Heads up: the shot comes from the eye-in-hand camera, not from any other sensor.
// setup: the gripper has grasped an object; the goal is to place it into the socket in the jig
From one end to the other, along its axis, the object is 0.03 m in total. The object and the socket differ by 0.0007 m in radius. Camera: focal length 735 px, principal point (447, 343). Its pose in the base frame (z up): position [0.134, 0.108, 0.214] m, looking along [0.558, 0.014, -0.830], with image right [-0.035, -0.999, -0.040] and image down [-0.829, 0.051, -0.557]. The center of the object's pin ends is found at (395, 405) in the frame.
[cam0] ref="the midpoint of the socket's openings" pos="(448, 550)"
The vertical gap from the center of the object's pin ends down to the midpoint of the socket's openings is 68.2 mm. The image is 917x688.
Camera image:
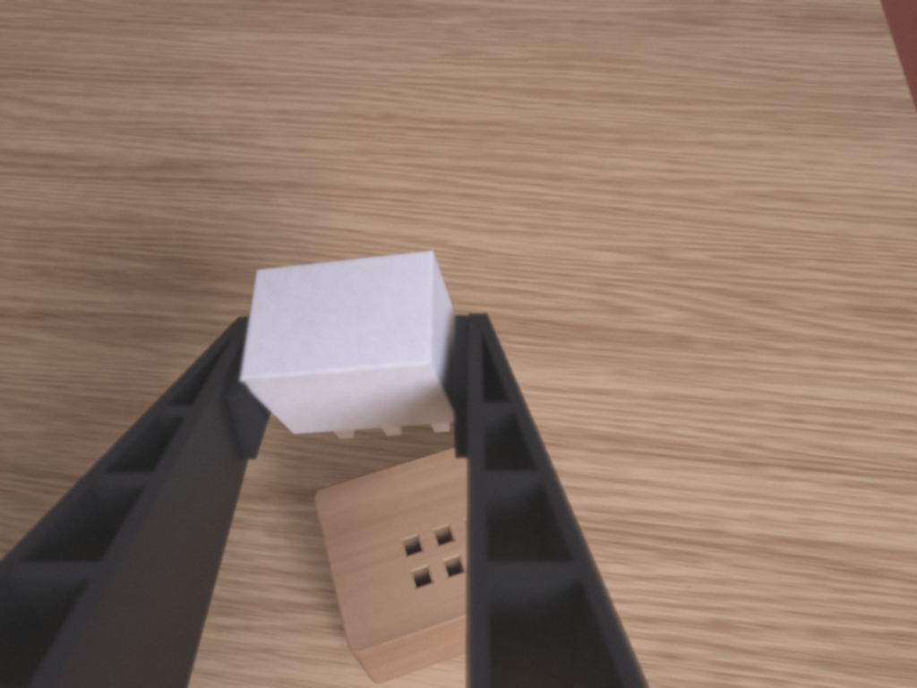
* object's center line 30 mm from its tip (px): (338, 314)
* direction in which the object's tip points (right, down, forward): [0.18, 0.47, 0.86]
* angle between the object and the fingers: 66°
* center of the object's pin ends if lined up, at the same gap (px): (432, 415)
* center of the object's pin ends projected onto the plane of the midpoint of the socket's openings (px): (422, 542)

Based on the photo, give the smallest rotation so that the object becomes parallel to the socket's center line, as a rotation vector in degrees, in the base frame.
[9, 5, 0]

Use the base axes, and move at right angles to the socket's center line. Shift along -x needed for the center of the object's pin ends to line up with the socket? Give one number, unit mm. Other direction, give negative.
2.2

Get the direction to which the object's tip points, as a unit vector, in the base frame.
[0.08, -0.15, -0.99]

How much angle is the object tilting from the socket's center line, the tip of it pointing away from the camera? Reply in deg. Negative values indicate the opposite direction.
4

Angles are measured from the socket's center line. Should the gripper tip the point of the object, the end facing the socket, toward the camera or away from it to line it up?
Toward the camera

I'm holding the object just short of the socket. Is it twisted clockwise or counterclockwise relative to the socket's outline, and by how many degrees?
Clockwise, 19 degrees.

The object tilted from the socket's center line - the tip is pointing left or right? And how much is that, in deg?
right, 9°

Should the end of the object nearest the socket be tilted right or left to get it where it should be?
left

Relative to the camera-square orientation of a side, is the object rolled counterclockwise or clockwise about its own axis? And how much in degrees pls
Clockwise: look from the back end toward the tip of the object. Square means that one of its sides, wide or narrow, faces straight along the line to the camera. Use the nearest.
clockwise, 31°

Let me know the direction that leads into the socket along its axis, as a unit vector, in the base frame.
[0.00, 0.00, -1.00]

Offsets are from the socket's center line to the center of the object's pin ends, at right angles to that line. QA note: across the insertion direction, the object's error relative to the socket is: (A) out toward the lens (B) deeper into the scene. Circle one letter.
B
